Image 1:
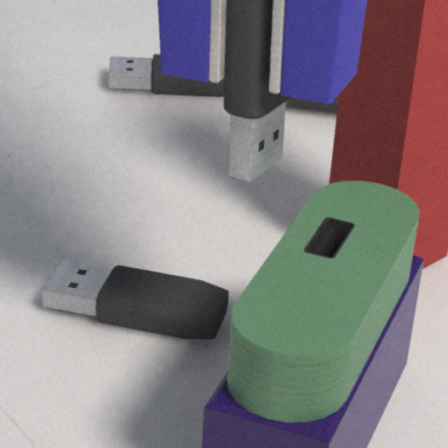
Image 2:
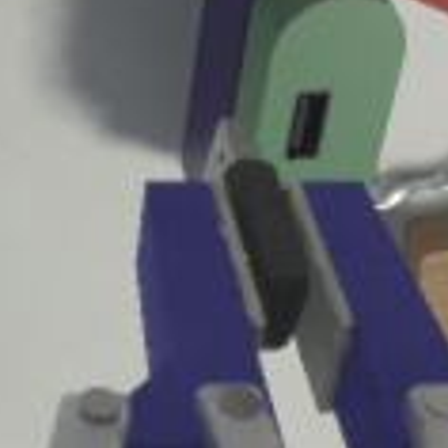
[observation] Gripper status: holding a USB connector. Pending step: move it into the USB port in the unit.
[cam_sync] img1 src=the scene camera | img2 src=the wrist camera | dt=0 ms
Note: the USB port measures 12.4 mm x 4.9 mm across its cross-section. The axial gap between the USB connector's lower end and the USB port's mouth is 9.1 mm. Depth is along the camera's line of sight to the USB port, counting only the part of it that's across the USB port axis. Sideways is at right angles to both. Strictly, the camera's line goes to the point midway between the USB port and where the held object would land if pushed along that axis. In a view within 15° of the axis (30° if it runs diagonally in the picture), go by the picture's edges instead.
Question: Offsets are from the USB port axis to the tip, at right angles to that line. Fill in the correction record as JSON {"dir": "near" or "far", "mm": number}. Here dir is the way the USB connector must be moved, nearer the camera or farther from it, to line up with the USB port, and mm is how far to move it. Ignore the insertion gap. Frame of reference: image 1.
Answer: {"dir": "near", "mm": 6.2}
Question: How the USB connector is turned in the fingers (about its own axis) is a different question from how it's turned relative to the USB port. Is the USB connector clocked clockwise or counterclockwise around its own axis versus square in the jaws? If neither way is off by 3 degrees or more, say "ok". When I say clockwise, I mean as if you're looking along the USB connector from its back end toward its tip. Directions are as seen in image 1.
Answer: clockwise
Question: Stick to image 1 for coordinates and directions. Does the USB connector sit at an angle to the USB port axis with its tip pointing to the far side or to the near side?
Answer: near side
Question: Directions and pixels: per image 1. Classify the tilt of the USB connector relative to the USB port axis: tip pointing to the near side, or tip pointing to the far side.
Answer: near side
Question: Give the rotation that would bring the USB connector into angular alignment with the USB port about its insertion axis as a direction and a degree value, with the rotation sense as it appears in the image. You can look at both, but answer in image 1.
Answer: anticlockwise 8 deg
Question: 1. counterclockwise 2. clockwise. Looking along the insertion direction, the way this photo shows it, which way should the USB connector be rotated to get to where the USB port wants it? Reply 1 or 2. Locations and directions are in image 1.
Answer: 1
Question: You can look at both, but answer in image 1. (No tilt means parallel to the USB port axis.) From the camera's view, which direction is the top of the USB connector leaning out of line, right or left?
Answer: Left
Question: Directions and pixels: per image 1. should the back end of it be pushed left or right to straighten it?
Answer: right
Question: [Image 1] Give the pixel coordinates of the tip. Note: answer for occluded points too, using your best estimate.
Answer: (256, 167)
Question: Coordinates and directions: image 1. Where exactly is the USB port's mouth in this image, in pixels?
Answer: (329, 237)
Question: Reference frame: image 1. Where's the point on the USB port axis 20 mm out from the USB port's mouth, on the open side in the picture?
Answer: (341, 134)
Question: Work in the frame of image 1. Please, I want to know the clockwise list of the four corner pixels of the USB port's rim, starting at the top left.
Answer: (327, 218), (353, 224), (332, 258), (305, 251)
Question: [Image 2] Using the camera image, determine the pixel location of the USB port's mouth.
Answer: (307, 125)
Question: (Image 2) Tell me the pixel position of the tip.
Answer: (224, 152)
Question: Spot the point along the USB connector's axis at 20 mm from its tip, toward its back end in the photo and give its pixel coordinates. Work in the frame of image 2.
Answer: (250, 234)
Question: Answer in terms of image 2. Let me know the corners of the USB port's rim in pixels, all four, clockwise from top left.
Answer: (298, 92), (330, 92), (316, 157), (285, 158)
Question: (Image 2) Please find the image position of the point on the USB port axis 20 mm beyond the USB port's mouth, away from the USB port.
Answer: (344, 206)
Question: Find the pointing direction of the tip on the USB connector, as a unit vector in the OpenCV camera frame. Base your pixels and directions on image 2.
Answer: [0.00, -0.58, 0.81]
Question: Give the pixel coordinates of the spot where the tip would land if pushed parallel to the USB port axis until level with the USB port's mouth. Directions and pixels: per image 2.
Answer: (211, 117)
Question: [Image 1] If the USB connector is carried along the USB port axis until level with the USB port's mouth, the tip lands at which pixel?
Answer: (252, 212)
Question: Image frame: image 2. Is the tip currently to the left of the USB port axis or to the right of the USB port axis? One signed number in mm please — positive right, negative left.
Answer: -12.8
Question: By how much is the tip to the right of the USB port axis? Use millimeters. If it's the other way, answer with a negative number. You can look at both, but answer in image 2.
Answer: -12.8
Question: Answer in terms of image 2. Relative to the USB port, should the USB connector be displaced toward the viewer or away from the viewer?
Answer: Away from the viewer
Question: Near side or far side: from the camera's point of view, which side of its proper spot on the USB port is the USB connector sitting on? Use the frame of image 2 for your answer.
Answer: Near side
